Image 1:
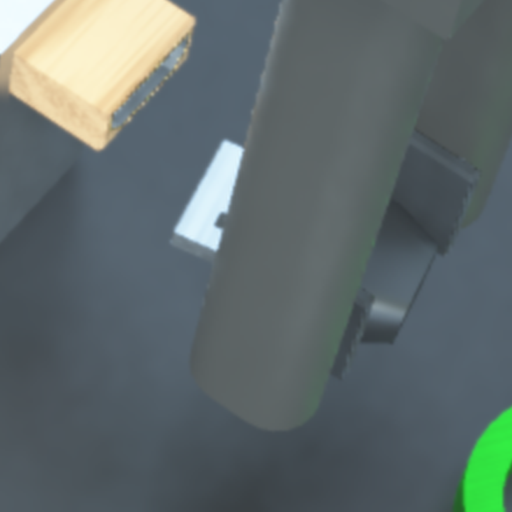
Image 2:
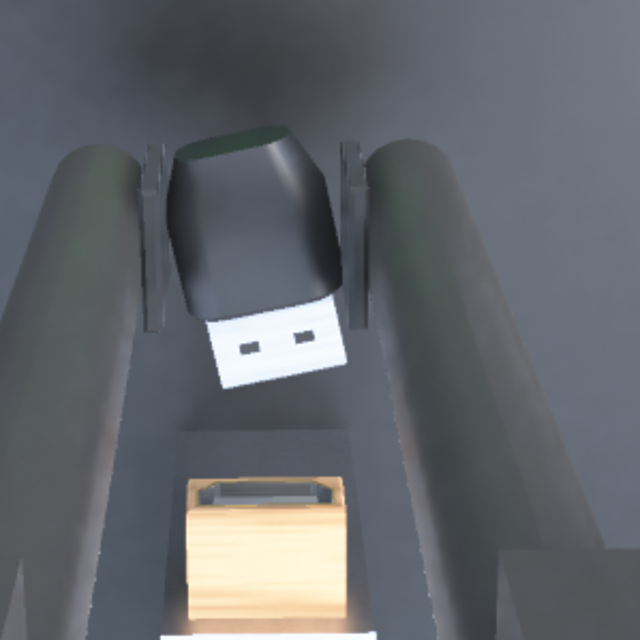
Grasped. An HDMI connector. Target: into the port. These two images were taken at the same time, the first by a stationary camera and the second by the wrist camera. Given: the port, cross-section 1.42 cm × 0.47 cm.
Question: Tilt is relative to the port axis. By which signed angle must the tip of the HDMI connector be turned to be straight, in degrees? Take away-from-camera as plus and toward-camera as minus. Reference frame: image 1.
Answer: +7°
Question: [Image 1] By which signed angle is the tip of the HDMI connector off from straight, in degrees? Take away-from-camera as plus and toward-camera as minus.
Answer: -7°
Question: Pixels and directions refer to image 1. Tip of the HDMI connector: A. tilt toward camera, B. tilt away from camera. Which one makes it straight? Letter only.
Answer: B
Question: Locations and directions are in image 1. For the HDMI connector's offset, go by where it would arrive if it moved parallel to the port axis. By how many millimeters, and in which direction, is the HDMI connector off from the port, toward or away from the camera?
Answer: 7.2 mm away from the camera
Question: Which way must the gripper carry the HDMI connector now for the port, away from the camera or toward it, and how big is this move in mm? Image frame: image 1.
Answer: Toward the camera, 7.2 mm.
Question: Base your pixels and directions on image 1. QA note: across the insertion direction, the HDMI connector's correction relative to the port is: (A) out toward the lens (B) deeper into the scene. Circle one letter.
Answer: A
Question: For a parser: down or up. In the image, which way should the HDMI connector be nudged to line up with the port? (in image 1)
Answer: up
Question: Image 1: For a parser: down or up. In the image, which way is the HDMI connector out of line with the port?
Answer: down
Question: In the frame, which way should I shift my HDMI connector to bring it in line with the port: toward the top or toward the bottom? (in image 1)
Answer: top
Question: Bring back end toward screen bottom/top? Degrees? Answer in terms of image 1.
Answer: Toward screen bottom, 9°
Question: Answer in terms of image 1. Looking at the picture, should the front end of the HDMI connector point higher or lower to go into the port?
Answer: higher
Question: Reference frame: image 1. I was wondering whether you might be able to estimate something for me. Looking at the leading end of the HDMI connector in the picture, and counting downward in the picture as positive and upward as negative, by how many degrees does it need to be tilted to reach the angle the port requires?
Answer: -9°
